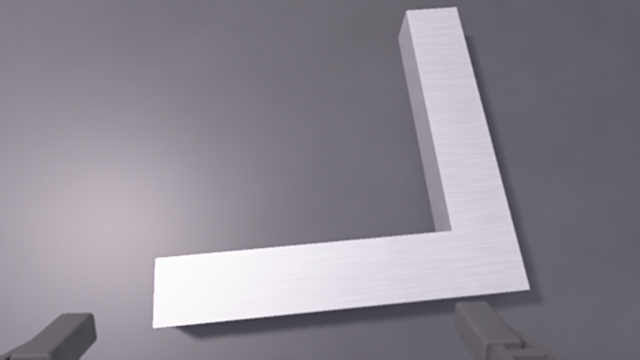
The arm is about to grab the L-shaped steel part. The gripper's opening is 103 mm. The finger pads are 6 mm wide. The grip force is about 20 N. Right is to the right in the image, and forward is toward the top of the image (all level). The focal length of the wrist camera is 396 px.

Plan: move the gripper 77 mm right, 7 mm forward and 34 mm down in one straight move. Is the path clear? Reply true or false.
true

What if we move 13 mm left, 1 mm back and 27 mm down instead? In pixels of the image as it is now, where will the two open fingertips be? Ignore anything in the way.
(96, 328) and (391, 319)

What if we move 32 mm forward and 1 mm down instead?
(116, 216) and (442, 209)

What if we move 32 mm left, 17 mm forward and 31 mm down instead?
(60, 275) and (336, 268)

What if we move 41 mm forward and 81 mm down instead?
(193, 237) and (393, 232)

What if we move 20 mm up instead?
(52, 328) and (482, 315)

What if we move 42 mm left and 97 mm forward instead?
(29, 42) and (311, 39)

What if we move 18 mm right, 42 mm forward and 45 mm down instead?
(212, 219) and (451, 213)
